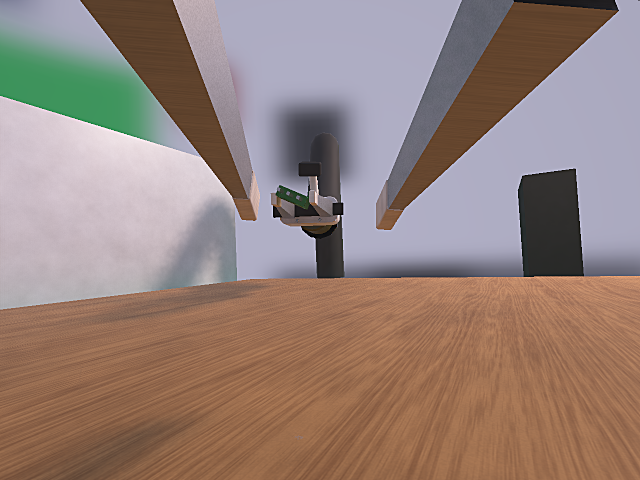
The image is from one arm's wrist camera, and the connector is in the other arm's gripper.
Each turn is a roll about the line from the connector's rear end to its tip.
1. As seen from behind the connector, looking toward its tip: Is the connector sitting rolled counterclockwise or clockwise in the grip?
counterclockwise
